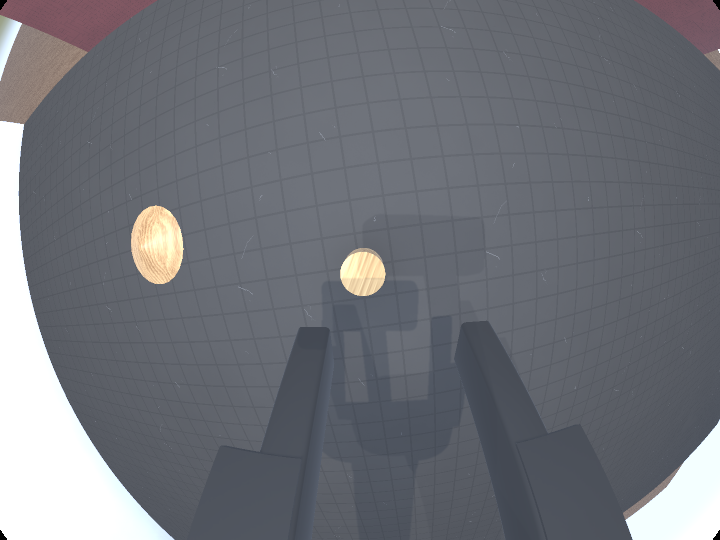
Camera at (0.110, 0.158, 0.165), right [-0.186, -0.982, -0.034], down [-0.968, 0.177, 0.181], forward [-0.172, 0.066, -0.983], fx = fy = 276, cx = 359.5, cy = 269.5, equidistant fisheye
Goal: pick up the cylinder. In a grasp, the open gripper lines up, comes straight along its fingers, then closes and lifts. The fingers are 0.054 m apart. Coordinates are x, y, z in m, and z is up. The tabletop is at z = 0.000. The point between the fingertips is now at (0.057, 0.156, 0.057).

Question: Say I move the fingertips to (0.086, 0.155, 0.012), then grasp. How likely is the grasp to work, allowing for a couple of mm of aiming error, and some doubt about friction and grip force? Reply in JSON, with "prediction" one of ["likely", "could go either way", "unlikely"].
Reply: {"prediction": "likely"}

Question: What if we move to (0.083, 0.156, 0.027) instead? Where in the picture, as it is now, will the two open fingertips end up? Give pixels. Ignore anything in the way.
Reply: (329, 274) and (434, 271)

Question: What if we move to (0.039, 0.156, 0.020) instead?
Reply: (347, 344) and (440, 340)
